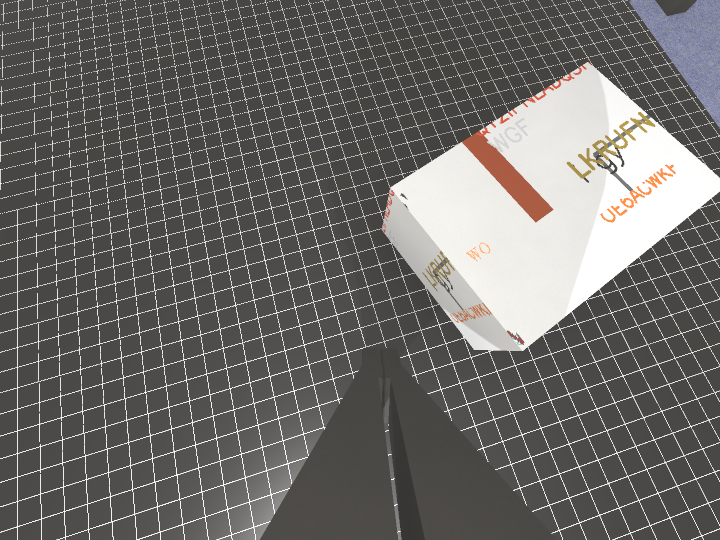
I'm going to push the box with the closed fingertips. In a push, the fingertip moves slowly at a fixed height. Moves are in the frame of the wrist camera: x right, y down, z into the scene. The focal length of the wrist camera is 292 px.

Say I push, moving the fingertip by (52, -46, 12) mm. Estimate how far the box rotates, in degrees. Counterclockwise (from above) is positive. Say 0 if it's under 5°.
0
